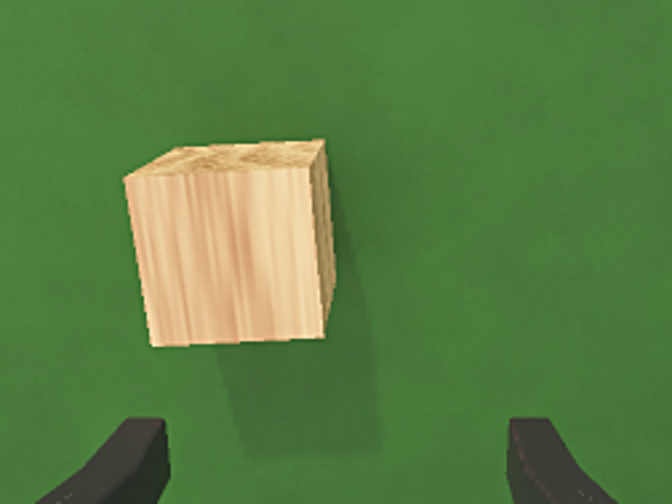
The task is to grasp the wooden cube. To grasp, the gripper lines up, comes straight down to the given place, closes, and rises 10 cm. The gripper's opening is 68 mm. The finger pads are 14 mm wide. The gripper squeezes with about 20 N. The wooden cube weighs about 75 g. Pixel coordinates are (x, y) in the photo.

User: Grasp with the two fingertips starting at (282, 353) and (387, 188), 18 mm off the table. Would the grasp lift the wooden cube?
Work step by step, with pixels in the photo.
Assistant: Way in: clear.
The fingers overlap it by 32 mm from their tips.
They meet a corner or a slope.
That's too steep for friction to hold.
Answer: No.
